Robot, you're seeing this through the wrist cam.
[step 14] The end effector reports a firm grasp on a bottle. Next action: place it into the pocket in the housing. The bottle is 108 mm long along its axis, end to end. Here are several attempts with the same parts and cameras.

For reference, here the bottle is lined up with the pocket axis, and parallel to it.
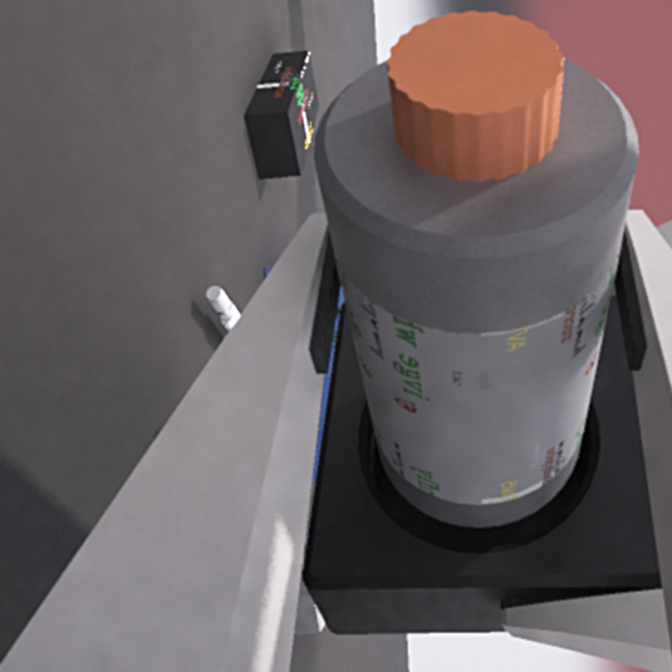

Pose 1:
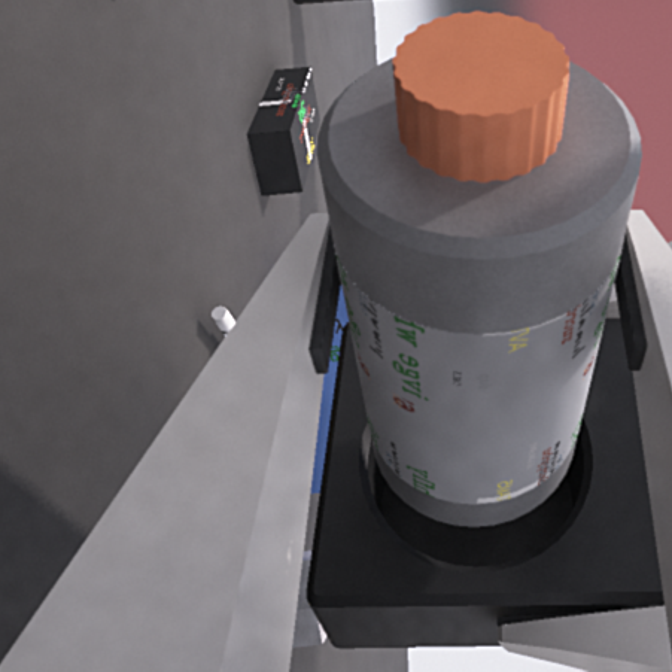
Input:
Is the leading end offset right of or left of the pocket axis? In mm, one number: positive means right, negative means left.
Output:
-0.5
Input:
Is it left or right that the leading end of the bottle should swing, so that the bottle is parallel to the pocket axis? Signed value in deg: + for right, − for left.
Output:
1.1
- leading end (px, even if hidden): (473, 428)
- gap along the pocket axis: 10.2 mm
